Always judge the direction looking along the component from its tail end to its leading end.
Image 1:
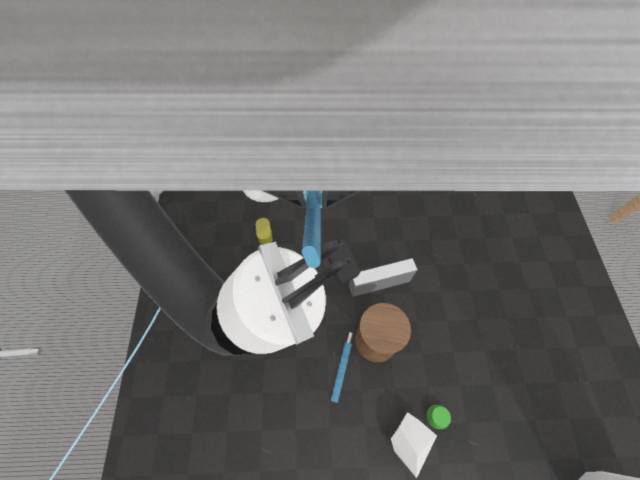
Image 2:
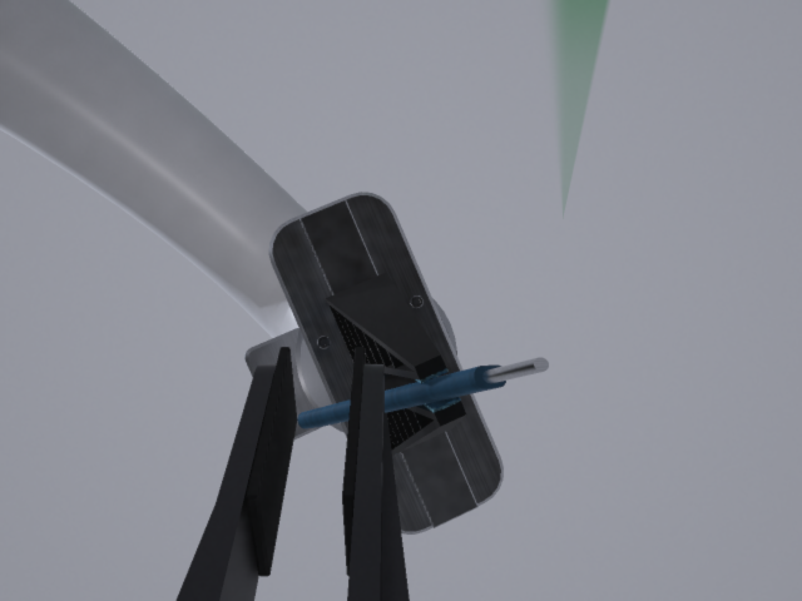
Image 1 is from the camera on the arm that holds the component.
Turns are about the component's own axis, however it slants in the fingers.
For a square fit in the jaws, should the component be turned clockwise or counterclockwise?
clockwise
